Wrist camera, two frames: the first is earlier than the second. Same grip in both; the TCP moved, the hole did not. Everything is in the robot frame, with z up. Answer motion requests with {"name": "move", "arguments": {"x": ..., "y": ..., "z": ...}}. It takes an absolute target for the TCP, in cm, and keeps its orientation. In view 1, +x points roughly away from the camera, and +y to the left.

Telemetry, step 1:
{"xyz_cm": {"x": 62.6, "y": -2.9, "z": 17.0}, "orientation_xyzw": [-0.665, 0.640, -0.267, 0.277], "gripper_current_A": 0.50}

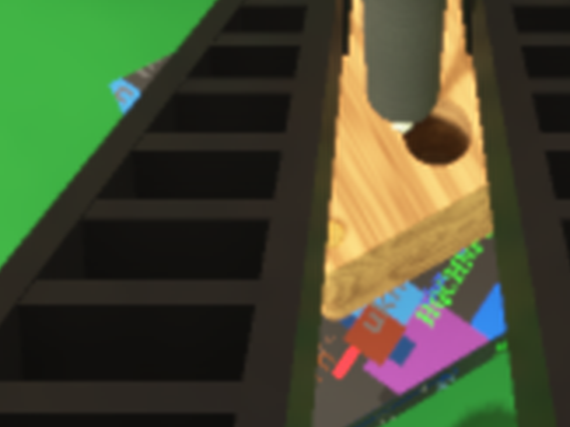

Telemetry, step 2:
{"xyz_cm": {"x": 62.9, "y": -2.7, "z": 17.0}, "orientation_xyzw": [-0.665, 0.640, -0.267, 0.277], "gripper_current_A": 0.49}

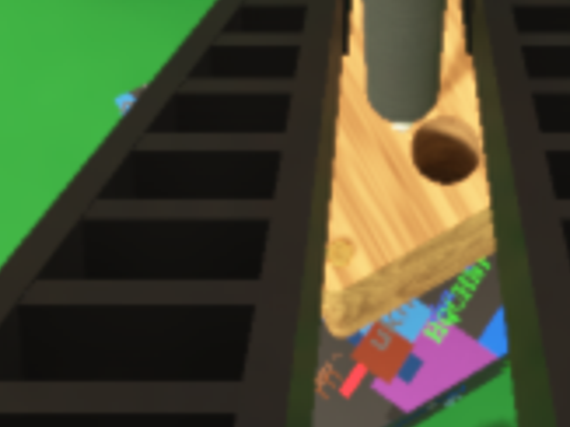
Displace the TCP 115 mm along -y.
{"name": "move", "arguments": {"x": 62.9, "y": -14.2, "z": 17.0}}

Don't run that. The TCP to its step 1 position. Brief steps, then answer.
Now at {"x": 62.9, "y": -2.7, "z": 17.0}
Move by {"x": -0.3, "y": -0.2, "z": 0.0}
x: 62.9 - 0.3 = 62.6
y: -2.7 - 0.2 = -2.9
z: 17.0 + 0.0 = 17.0
Answer: {"name": "move", "arguments": {"x": 62.6, "y": -2.9, "z": 17.0}}
